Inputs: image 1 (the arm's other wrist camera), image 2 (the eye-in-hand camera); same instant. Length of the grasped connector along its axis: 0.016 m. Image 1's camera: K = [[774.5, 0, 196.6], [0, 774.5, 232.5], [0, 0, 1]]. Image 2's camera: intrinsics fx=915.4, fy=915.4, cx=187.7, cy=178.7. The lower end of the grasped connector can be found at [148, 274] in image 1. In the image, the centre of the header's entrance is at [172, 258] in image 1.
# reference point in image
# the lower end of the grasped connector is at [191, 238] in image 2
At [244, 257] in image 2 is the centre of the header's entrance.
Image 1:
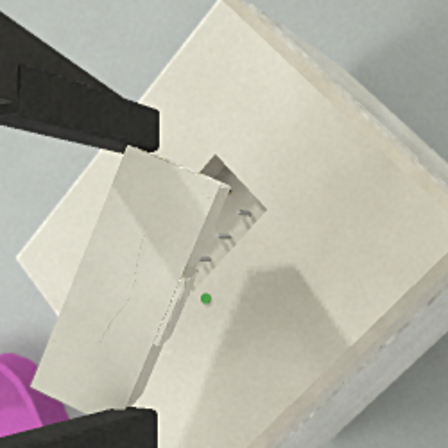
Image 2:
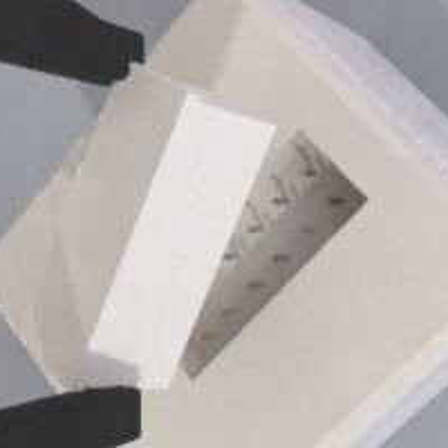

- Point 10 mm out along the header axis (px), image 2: [213, 259]
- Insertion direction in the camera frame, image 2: [0.49, 0.05, 0.87]
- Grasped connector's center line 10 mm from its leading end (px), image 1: [132, 283]
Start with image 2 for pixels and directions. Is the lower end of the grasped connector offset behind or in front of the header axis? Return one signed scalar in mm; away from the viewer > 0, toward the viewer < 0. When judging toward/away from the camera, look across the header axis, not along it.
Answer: 2
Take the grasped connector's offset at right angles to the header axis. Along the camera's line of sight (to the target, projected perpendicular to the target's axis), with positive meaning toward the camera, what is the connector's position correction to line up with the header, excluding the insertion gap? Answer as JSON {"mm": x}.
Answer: {"mm": 2}
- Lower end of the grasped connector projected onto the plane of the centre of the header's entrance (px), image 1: [183, 274]
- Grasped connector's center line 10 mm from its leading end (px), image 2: [135, 229]
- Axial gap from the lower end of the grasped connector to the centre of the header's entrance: 12 mm
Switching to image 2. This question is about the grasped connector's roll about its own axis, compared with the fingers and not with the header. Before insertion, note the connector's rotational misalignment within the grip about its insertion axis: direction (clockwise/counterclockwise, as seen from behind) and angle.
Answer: Clockwise, 24.2°
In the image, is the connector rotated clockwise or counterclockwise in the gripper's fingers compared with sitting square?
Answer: clockwise
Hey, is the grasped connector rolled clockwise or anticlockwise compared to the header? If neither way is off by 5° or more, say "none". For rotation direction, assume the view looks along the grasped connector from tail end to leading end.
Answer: Anticlockwise
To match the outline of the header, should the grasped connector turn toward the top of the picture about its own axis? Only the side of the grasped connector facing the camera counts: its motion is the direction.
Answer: No
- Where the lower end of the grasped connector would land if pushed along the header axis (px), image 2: [230, 237]
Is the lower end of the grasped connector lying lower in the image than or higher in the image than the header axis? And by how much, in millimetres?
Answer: Higher, 3 mm
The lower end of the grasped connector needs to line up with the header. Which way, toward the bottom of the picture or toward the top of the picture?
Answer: Down
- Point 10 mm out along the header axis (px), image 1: [143, 257]
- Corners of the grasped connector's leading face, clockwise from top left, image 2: [213, 92], [278, 126], [169, 389], [115, 336]
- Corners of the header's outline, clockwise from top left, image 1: [215, 153], [267, 209], [132, 358], [89, 301]
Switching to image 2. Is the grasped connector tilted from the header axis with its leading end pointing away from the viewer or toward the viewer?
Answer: Toward
